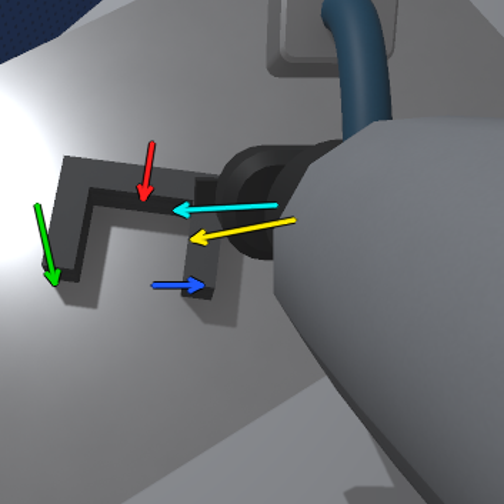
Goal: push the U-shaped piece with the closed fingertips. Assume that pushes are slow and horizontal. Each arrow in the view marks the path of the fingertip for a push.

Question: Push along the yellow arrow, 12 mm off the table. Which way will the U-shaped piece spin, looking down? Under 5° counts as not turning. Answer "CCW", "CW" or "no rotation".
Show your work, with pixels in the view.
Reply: The push goes from (293, 220) to (193, 239).
In the view, it goes mostly left.
The center of mass is at (139, 216).
The push's line passes below the center of mass.
Pushing left, below the center of mass, turns it clockwise.
Answer: CW
